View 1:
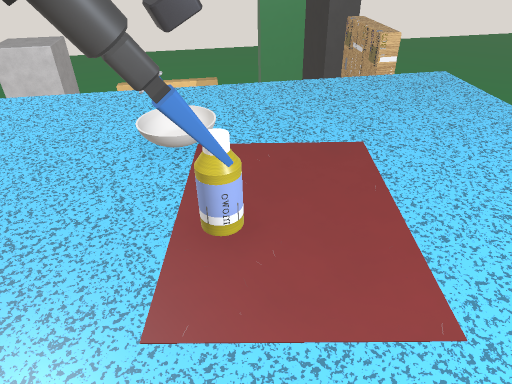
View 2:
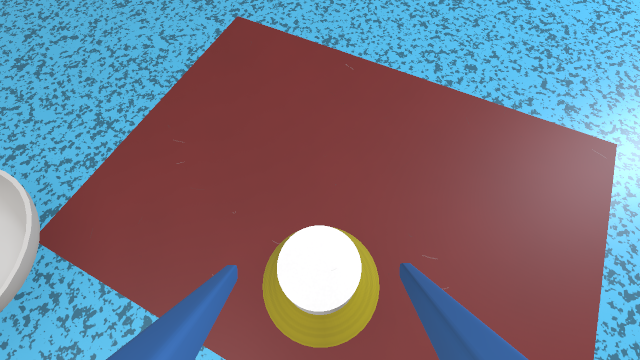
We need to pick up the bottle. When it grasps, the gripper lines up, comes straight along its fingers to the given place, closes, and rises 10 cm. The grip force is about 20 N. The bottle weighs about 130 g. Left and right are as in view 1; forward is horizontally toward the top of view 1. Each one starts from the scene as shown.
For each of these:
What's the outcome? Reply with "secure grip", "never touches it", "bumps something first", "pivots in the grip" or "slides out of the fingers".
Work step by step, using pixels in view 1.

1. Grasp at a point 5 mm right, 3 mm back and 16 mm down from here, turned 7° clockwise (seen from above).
Open fingertips: [215, 152] and [232, 180]
Their height above the table: 76 mm
Way in: clear.
The fingers overlap it by 38 mm from their tips.
Width at the pads: 49 mm
Once gripped, the pads press on it about 5° from head-on.
Weight: about 130 g
Center of mass: [219, 187]
The pads can hold that.
Answer: secure grip

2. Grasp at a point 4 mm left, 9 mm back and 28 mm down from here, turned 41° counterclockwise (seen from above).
Open fingertips: [189, 173] and [243, 184]
Their height above the table: 65 mm
Way in: clear.
The fingers overlap it by 24 mm from their tips.
Width at the pads: 47 mm
Once gripped, the pads press on it about 15° from head-on.
Weight: about 130 g
Center of mass: [219, 187]
The pads can hold that.
Answer: secure grip

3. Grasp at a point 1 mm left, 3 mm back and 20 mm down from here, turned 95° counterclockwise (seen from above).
Open fingertips: [190, 177] and [244, 160]
Their height above the table: 73 mm
Way in: clear.
The fingers overlap it by 27 mm from their tips.
Width at the pads: 49 mm
Once gripped, the pads press on it head-on.
Weight: about 130 g
Center of mass: [219, 187]
The pads can hold that.
Answer: secure grip

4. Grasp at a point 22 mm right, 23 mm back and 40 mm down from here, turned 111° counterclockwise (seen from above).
Open fingertips: [218, 208] and [260, 182]
Their height above the table: 52 mm
Way in: clear.
Between the pads: nothing. They close 5 mm to the side of it.
Answer: never touches it

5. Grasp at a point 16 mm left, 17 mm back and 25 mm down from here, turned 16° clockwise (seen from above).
Open fingertips: [200, 165] and [205, 196]
Their height above the table: 68 mm
Way in: clear.
The fingers overlap it by 14 mm from their tips.
They meet a corner or a slope.
That's too steep for friction to hold.
Answer: slides out of the fingers

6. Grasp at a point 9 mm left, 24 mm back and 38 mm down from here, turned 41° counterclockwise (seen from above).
Open fingertips: [183, 188] and [238, 200]
Their height above the table: 54 mm
Way in: clear.
The fingers overlap it by 7 mm from their tips.
They meet a corner or a slope.
That's too steep for friction to hold.
Answer: slides out of the fingers

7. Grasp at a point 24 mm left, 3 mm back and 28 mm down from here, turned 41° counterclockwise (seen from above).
Open fingertips: [172, 170] and [224, 181]
Their height above the table: 64 mm
Way in: a finger hits the bottle at [219, 171].
Answer: bumps something first

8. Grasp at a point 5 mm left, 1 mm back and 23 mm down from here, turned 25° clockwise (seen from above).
Open fingertips: [216, 156] and [212, 186]
Their height above the table: 69 mm
Way in: clear.
The fingers overlap it by 24 mm from their tips.
Width at the pads: 48 mm
Once gripped, the pads press on it about 5° from head-on.
Weight: about 130 g
Center of mass: [219, 187]
The pads can hold that.
Answer: secure grip
